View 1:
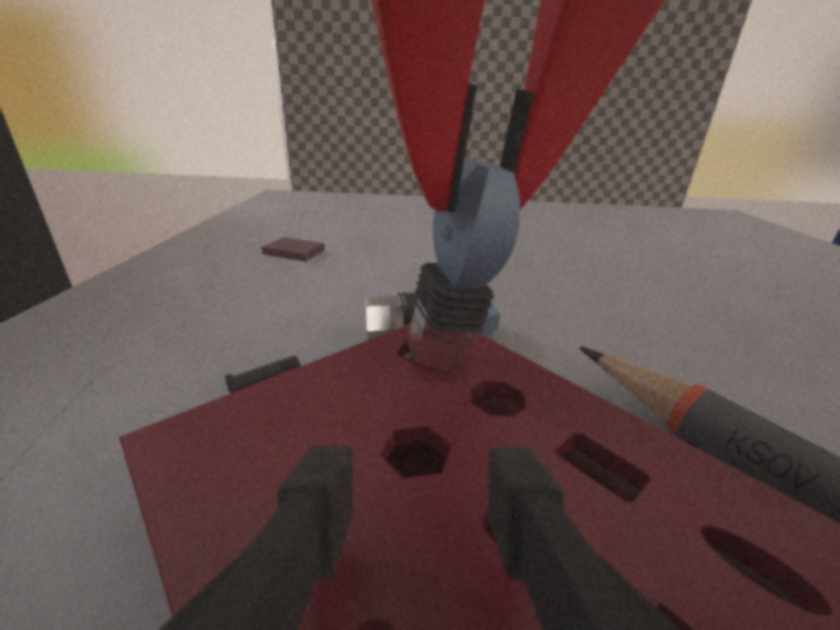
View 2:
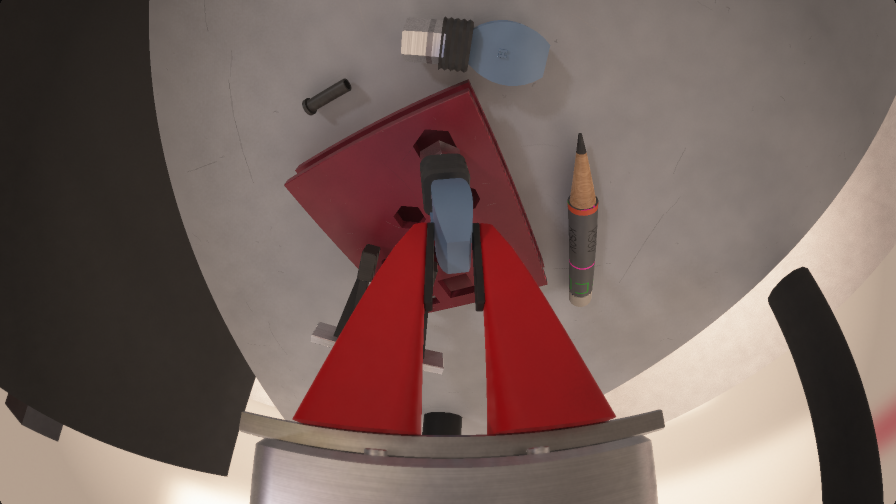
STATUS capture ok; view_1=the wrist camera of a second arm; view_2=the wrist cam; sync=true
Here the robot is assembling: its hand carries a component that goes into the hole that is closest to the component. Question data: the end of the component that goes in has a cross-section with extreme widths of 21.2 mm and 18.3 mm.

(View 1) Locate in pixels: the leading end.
[435, 353]
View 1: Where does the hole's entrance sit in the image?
[425, 351]
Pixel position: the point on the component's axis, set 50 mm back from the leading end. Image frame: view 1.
[475, 210]
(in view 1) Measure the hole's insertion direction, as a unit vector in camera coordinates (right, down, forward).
[-0.04, 0.88, 0.47]
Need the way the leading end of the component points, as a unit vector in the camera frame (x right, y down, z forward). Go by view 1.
[-0.21, 0.87, 0.45]
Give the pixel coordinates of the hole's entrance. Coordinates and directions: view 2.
[435, 147]
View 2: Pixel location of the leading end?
[439, 158]
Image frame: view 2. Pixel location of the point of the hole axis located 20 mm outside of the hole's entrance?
[431, 169]
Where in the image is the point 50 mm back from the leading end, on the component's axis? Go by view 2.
[453, 231]
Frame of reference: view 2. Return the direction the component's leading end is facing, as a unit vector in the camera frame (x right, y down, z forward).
[-0.12, -0.74, 0.67]
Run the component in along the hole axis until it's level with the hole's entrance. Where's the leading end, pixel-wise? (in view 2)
[440, 156]
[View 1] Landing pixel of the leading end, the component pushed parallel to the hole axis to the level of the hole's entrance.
[435, 358]
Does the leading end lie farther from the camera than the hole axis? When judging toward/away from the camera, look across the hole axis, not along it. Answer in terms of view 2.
Yes
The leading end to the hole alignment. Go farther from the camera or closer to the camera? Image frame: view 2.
Closer
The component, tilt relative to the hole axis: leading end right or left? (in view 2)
Left
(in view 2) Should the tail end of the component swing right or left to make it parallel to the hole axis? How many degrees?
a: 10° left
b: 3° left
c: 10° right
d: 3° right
a
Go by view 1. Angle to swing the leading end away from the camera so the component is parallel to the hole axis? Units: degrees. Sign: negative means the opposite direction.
1
